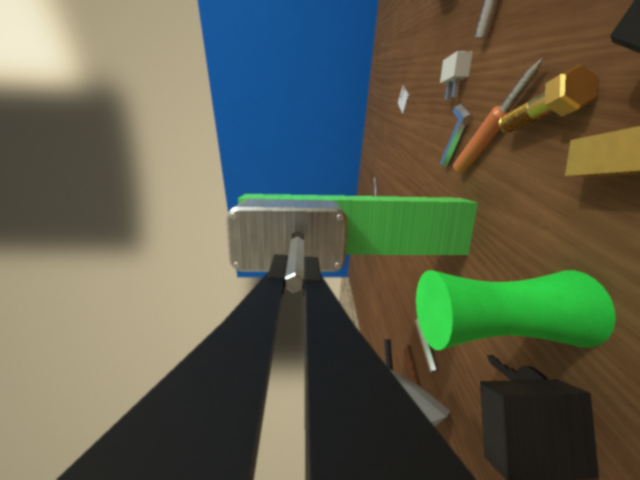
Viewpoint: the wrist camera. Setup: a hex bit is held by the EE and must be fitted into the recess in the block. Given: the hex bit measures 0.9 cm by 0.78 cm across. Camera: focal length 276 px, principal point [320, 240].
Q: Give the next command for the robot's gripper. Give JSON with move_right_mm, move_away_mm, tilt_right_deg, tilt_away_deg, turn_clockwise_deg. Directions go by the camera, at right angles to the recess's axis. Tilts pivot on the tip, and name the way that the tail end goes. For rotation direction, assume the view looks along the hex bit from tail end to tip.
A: {"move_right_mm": 0.1, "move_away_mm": 0.0, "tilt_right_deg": 0, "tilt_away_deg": 0, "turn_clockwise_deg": -4}

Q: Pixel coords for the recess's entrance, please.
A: [297, 237]

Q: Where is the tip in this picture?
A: [297, 243]

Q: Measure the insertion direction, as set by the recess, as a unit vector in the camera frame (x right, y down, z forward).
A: [-0.06, -0.28, 0.96]

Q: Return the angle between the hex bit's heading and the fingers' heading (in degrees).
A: 0

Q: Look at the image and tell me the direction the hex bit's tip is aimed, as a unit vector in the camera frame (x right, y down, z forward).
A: [-0.06, -0.28, 0.96]

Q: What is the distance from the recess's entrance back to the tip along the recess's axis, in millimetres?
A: 12.6

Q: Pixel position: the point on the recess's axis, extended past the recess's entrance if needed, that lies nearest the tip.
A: [297, 243]

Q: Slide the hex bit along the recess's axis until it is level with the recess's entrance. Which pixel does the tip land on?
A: [297, 237]

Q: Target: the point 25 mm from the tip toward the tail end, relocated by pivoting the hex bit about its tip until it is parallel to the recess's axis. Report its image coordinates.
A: [296, 256]
